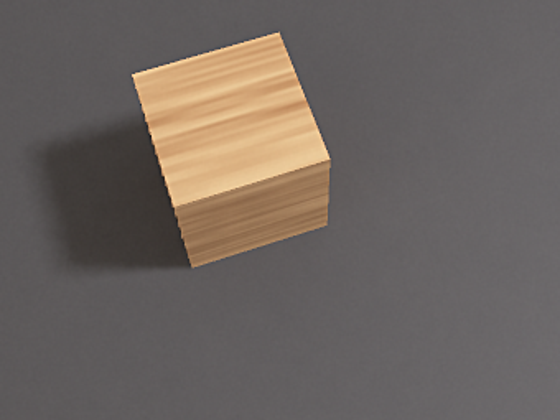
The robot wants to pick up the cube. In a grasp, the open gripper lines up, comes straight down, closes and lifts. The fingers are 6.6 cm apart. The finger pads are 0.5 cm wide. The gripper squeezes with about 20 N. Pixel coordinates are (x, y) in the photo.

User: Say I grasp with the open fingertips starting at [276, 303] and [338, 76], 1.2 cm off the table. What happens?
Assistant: A finger catches its edge, and pushes it aside.
